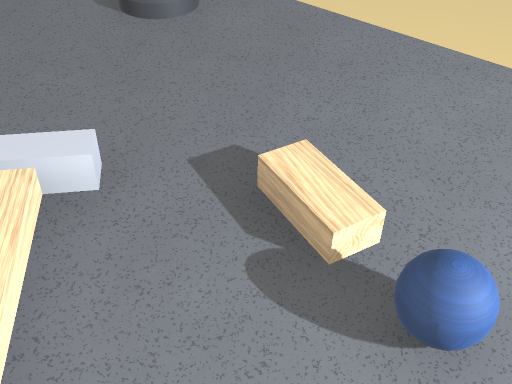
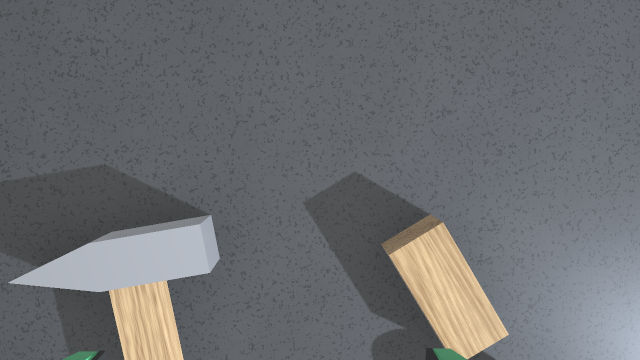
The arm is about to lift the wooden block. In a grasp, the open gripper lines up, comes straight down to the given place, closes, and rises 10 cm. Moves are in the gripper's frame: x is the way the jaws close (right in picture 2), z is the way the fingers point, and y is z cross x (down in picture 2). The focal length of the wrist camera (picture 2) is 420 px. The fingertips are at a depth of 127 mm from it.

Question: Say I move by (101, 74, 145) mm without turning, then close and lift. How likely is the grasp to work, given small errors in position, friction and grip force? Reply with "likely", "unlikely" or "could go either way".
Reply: unlikely
